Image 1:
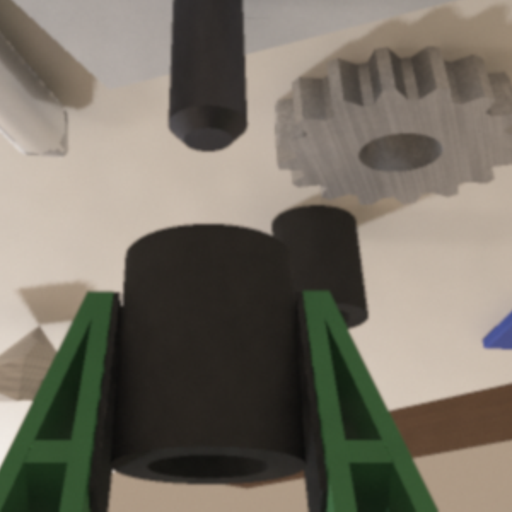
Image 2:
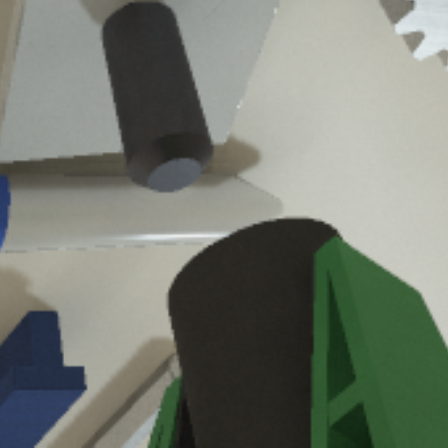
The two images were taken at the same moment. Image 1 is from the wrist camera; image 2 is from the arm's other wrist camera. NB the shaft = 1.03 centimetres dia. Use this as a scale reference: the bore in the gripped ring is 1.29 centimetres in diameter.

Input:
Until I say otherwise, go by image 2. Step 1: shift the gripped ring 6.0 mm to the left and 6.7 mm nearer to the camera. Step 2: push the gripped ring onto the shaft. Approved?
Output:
Yes. It's already straight, so go ahead.
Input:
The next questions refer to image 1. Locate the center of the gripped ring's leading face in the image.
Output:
(208,255)
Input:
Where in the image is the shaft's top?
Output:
(207,140)
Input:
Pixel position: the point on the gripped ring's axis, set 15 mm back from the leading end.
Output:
(208,398)
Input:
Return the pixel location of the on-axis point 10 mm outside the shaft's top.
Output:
(207,221)
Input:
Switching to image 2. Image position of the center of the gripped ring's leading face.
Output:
(256,272)
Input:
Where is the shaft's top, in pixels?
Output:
(174,175)
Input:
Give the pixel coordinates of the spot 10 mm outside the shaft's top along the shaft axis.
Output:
(194,256)
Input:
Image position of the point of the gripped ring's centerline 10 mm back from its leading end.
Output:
(283,364)
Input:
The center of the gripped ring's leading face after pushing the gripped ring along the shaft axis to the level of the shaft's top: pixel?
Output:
(232,189)
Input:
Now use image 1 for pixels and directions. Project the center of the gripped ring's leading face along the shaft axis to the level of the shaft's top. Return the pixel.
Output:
(208,172)
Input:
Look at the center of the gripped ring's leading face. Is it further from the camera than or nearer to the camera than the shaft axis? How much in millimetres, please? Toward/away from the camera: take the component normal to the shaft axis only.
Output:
9.0 mm further
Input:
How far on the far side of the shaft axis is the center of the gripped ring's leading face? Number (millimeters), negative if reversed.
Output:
9.0
